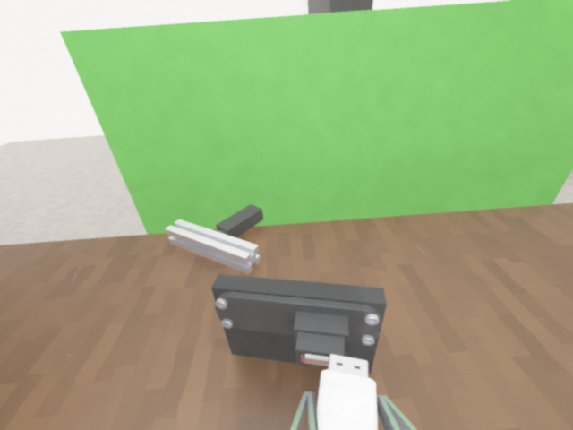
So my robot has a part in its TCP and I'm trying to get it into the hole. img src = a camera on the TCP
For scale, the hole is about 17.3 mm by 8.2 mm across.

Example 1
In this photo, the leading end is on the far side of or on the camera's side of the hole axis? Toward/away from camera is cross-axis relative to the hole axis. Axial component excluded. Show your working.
Leading end at (348, 361), hole at (319, 360)
Gap along the axis ≈ 2.3 mm
Pushed straight in, it lands at (348, 356)
Its miss has a component of 7.5 px towards the camera
Scale that way ≈ 1.19 px/mm
Offset = 7.5 / 1.19 = 6.3 mm
Answer: Camera's side
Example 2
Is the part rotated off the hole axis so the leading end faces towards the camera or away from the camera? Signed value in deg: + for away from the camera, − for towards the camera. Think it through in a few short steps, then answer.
If it were straight, the part would be seen about 61° from end-on
It's seen about 63° from end-on
Its tail end leans 63 - 61 = 2° away from the camera, so its leading end points towards the camera
Answer: -2
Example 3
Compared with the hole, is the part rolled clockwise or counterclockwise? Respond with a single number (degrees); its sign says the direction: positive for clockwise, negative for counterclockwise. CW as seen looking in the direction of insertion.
-1
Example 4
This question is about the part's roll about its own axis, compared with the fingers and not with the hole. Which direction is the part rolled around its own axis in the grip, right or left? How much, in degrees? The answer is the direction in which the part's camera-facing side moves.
4° left
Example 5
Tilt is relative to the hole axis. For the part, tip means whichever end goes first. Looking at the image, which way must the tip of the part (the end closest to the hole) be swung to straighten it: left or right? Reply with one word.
left
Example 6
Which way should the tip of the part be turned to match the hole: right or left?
Left
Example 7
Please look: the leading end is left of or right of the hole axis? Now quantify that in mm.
12.9 mm right
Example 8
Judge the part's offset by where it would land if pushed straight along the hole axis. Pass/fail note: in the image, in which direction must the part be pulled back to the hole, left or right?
Left
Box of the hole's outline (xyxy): [300, 353, 338, 367]
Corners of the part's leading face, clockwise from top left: (329, 353), (368, 360), (366, 369), (329, 361)
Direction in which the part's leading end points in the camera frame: [0.23, -0.56, 0.80]
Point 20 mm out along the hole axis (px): (316, 409)
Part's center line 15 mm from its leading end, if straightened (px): (349, 399)
